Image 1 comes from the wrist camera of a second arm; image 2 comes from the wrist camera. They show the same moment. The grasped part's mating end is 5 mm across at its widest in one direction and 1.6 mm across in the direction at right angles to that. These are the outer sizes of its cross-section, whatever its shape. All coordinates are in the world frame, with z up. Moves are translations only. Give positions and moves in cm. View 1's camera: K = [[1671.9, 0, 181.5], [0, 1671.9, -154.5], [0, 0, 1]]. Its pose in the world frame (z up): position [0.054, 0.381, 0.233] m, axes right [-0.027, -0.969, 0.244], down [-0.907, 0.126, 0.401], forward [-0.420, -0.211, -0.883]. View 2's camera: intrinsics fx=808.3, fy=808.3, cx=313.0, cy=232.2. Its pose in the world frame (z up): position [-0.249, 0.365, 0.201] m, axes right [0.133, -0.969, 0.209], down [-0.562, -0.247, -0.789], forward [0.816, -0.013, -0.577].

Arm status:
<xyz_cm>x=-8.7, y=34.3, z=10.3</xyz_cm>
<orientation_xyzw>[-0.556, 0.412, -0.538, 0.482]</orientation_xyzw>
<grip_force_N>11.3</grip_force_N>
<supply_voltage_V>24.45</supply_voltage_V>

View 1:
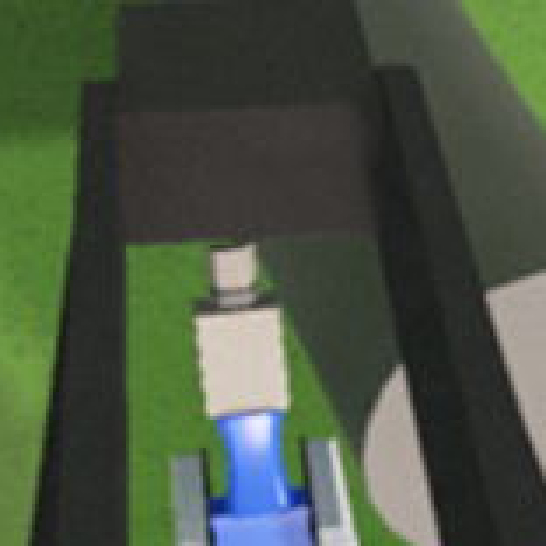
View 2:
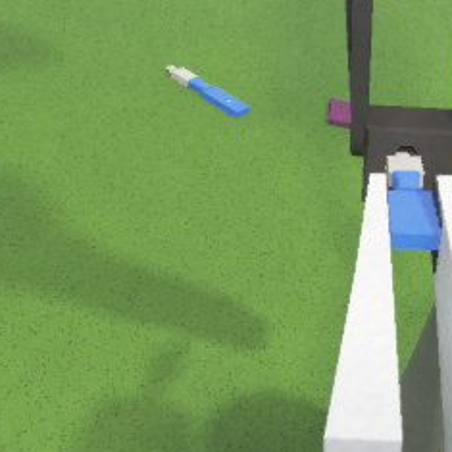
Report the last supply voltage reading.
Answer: 24.45 V
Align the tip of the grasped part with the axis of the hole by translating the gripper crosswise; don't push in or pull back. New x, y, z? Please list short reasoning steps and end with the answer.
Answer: Now at x=-8.7, y=34.3, z=10.3
Move by x=0.0, y=-0.1, z=0.0
x: -8.7 + 0.0 = -8.7
y: 34.3 - 0.1 = 34.2
z: 10.3 + 0.0 = 10.3
Answer: x=-8.7, y=34.2, z=10.3
